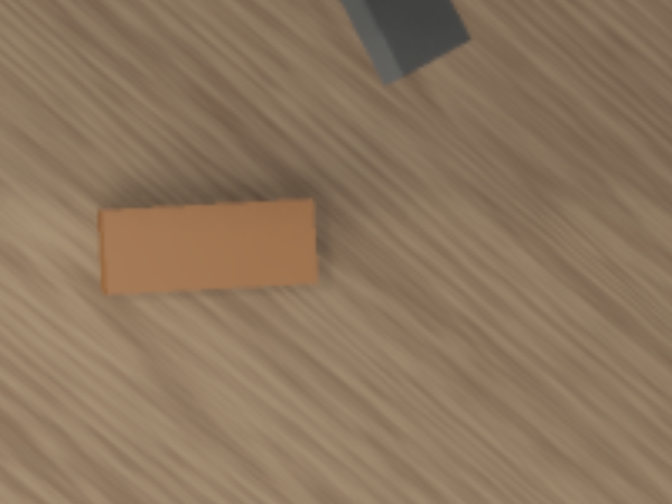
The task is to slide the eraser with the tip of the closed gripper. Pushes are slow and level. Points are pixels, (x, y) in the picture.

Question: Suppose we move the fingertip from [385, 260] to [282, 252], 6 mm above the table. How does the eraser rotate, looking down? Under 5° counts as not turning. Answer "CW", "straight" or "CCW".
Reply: straight
